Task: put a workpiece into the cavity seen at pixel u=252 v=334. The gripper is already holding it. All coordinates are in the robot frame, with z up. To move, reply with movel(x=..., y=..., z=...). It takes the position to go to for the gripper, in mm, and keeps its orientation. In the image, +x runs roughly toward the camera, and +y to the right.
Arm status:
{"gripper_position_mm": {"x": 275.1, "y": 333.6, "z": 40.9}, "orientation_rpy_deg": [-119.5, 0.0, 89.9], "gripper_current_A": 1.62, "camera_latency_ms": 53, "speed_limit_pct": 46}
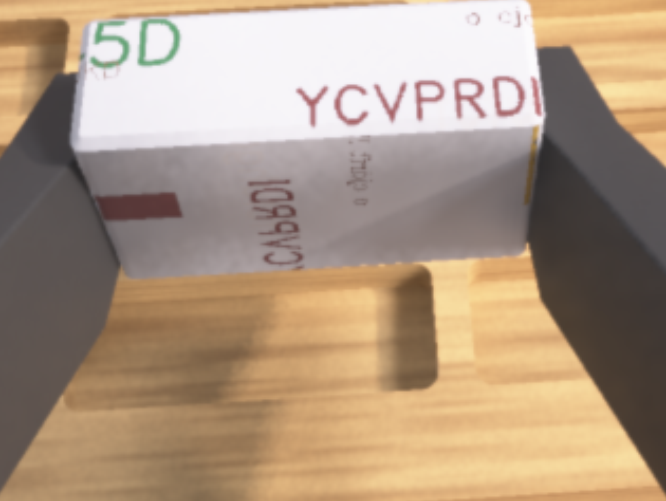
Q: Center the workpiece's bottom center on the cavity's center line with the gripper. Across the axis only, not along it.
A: movel(x=278.0, y=323.4, z=40.9)
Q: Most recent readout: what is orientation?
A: [-119.5, 0.0, 89.9]
